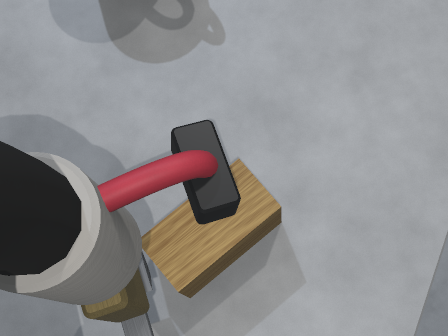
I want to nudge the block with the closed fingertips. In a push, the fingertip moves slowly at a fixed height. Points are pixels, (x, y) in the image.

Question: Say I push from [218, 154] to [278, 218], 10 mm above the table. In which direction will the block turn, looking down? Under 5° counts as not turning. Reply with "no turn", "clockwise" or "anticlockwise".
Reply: clockwise
